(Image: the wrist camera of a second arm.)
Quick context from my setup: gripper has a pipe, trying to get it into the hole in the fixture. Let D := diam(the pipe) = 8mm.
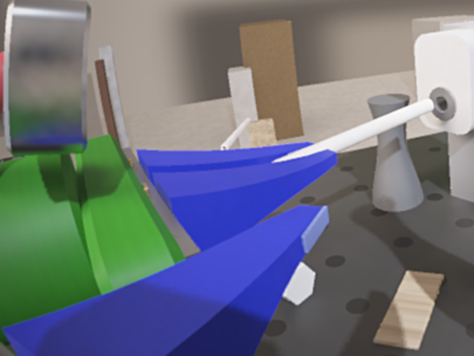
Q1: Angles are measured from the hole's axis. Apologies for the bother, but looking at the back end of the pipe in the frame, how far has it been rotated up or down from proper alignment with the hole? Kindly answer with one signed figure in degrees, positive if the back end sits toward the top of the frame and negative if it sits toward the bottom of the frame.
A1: -2°
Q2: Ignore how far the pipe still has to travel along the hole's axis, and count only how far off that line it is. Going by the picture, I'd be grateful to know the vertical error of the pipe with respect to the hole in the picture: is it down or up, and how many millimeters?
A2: Up, 2.0 mm
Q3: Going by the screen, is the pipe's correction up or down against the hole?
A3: The correction is down on the screen.
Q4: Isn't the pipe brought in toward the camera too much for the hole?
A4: No
